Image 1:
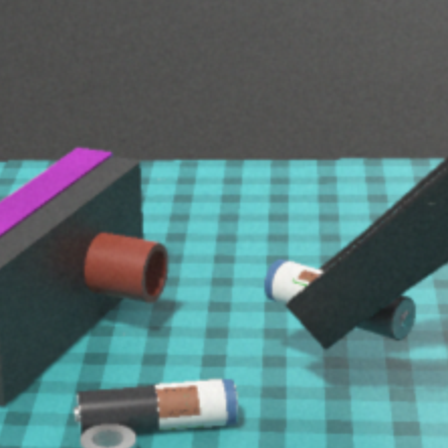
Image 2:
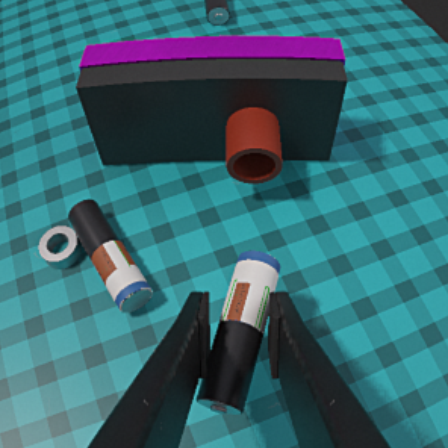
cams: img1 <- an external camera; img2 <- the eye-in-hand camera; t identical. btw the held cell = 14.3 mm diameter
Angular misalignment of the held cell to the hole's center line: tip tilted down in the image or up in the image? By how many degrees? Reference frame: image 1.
6° up
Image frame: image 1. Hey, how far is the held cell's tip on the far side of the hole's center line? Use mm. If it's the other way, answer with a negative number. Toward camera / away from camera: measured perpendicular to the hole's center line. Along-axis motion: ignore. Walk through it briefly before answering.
Image 1: tip at [276, 279], hole at [155, 273]
Image 2: tip at [259, 262], hole at [254, 166]
Let g be the gap along the axis, d the offset away from image 1's camera, and s the offset downward in image 1
s ≈ -5.0 mm
In image 1 it looks 40.4 mm out along the axis: 0.91 g + 0.41 d = 40.4
In image 2 it looks 0.5 mm across the axis (right is positive): 0.86 d - 0.51 s = 0.5
Solving: g = 45.5 mm, d = -2.4 mm
Final answer: -2.4
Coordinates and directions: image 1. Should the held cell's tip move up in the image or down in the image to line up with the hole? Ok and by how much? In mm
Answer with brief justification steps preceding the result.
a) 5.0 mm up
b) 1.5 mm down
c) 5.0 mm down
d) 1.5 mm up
Tip at [276, 279], hole at [155, 273]
Gap along the axis ≈ 45.5 mm
Pushed straight in, it lands at [155, 258]
Its miss has a component of 14.3 px up in the image
Scale that way ≈ 2.84 px/mm
Offset = 14.3 / 2.84 = 5.0 mm
Final answer: c
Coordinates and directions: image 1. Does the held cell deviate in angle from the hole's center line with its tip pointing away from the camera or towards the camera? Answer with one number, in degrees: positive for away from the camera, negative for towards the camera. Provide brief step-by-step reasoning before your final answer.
If it were straight, the held cell would be seen about 70° from end-on
It's seen about 56° from end-on
Its rear end leans 70 - 56 = 14° towards the camera, so its tip points away from the camera
Final answer: 14
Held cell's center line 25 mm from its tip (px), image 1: [337, 298]
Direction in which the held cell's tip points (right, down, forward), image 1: [-0.69, -0.19, 0.70]
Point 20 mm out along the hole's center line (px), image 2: [256, 208]
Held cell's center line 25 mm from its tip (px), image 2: [240, 330]
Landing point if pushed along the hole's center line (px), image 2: [255, 157]
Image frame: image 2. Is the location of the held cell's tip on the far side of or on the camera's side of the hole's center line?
Camera's side
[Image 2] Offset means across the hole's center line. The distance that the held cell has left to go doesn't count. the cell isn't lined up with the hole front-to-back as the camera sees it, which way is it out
forward, toward the camera
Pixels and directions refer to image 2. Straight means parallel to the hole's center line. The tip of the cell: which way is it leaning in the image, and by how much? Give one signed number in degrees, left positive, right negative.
-15°
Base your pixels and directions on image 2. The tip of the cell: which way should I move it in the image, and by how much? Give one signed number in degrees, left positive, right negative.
15°
